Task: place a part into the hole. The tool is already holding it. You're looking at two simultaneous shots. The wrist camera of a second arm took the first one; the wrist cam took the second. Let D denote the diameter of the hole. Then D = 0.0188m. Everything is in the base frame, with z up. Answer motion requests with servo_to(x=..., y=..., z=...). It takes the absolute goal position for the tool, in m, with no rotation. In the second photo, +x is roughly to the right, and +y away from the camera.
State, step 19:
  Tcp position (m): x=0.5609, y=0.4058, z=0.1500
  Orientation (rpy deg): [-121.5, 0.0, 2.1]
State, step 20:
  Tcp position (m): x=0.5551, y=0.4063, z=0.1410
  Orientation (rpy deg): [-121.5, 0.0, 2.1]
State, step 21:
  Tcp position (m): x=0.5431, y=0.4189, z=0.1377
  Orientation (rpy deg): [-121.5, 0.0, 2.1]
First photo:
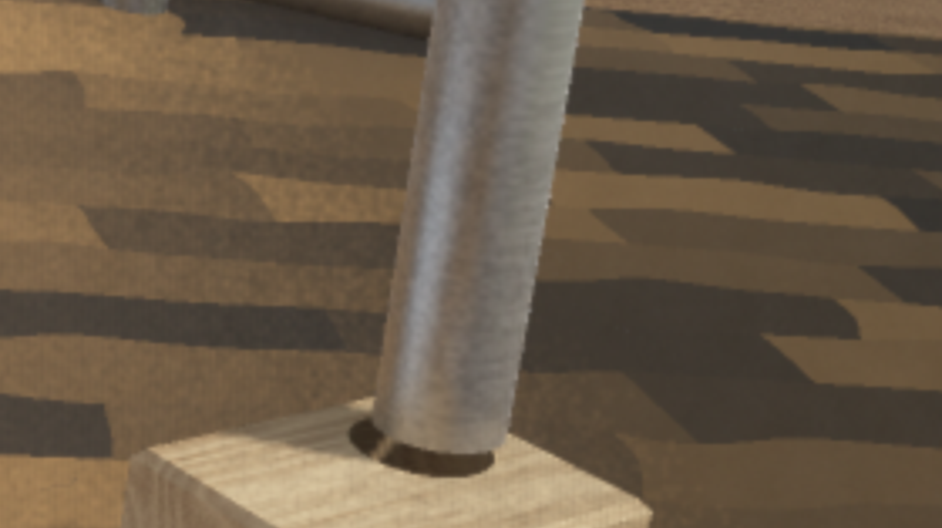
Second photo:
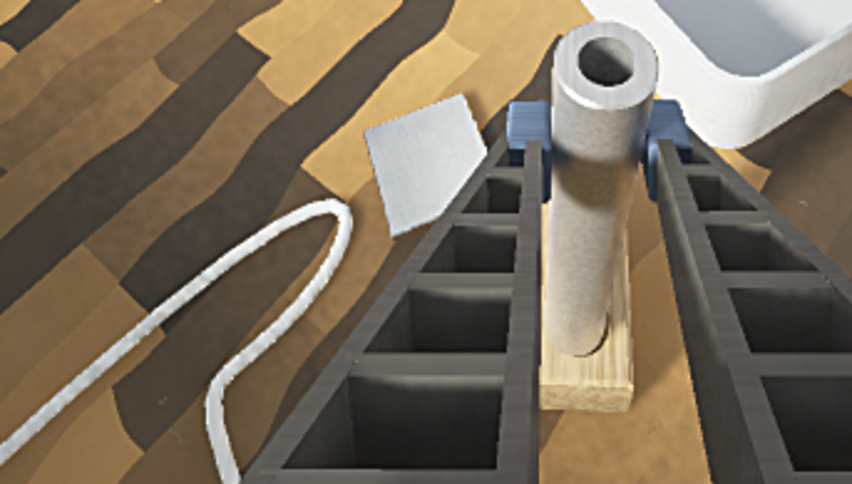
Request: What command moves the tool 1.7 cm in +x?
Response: servo_to(x=0.5601, y=0.4189, z=0.1377)
